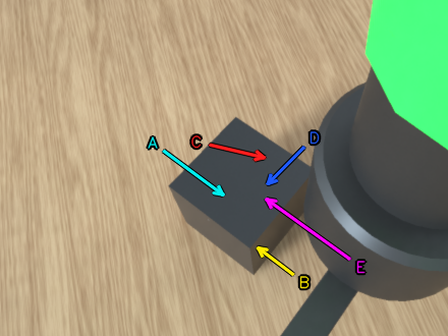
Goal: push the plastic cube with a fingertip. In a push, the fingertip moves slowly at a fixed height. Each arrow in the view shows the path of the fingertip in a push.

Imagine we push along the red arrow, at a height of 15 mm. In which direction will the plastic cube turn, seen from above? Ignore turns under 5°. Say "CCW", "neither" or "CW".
CW

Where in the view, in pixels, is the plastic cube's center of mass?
[245, 198]
